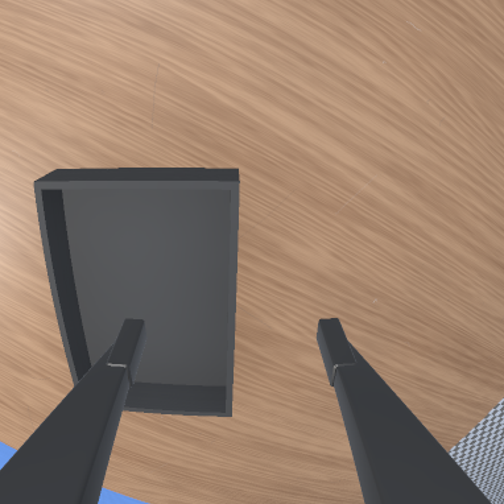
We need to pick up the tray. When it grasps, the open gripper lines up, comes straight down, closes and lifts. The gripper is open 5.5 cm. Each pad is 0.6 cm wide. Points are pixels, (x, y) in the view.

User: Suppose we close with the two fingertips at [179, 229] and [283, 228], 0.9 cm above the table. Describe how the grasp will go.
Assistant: It's held firmly, and lifts cleanly.
